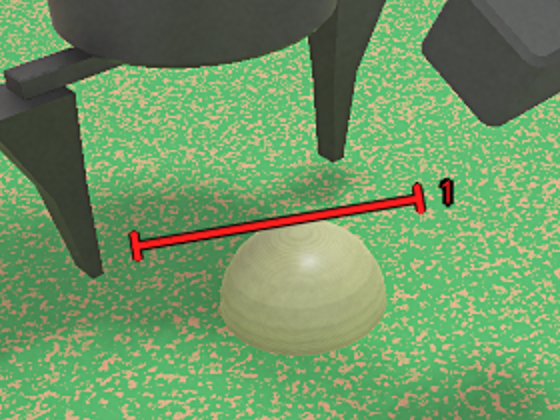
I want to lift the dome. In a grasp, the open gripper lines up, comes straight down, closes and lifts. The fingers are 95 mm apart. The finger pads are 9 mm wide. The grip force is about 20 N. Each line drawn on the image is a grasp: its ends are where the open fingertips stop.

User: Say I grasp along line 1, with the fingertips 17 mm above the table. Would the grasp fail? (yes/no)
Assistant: yes
